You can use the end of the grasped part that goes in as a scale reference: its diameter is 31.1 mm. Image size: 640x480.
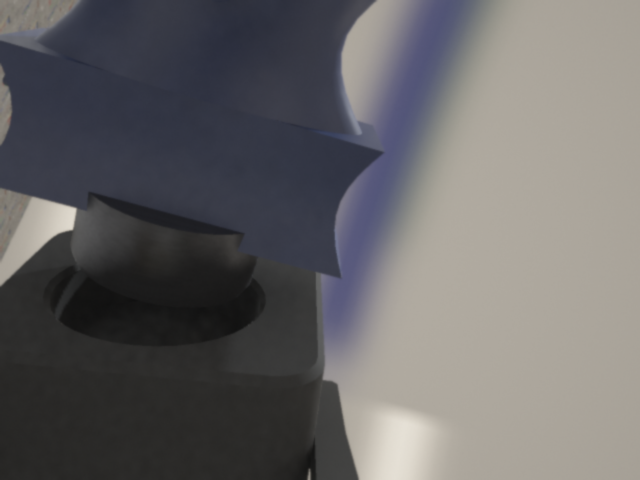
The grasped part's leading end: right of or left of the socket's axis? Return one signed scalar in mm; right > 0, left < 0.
0.5
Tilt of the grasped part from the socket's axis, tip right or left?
left
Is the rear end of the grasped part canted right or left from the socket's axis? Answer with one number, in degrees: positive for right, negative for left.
9
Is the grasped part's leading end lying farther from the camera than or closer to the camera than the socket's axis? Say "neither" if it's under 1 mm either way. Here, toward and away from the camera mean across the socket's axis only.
farther
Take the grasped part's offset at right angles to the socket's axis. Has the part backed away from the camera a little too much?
Yes
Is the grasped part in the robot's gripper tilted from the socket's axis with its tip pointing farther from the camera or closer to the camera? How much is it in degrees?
farther, 2°
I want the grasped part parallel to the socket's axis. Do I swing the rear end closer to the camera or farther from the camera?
farther
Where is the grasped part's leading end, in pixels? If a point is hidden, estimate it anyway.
[163, 263]
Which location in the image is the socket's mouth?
[159, 291]
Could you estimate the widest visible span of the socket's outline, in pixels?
211 px
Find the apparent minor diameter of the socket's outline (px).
90 px
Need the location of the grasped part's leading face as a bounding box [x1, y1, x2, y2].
[74, 227, 245, 307]
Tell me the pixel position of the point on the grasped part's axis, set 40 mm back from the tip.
[216, 33]
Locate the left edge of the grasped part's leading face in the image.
[74, 248]
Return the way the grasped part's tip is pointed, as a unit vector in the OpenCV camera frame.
[-0.28, 0.90, 0.34]
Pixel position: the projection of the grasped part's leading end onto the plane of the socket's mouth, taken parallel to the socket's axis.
[162, 280]
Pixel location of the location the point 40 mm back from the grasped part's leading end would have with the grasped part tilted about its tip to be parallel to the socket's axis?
[174, 24]
